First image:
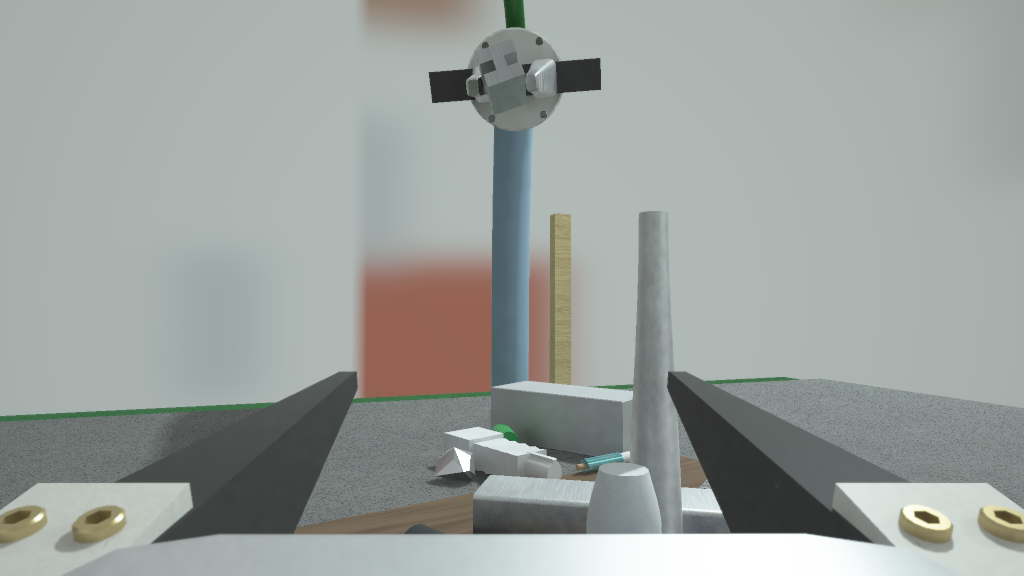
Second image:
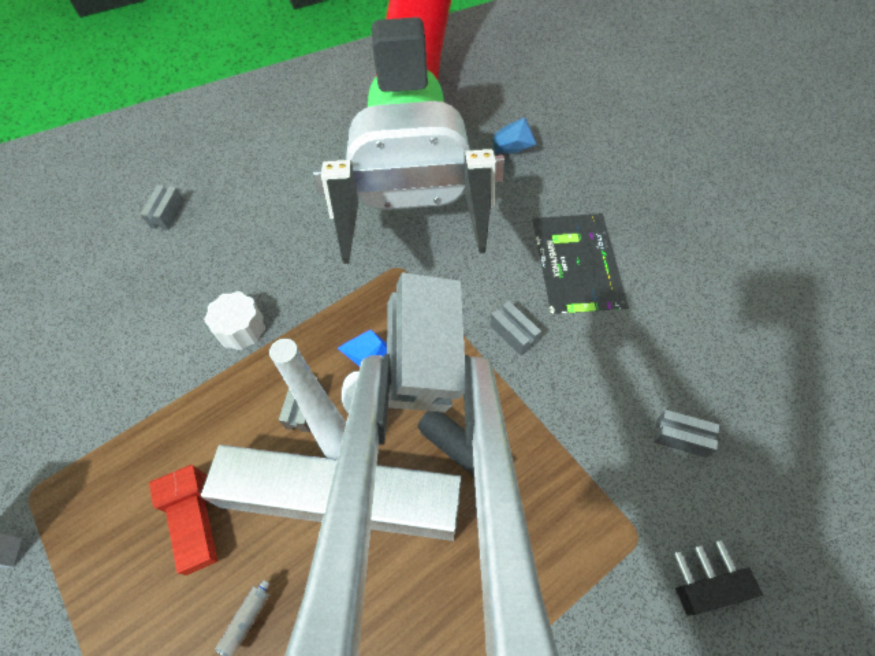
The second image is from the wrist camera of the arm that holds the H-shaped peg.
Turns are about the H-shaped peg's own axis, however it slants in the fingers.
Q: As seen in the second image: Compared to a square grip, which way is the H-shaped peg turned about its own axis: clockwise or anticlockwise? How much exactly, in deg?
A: Clockwise, 16 degrees
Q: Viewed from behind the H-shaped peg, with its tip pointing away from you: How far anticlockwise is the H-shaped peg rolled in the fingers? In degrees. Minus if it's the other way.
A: -16
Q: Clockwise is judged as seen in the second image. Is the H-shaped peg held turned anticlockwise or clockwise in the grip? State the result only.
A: Clockwise
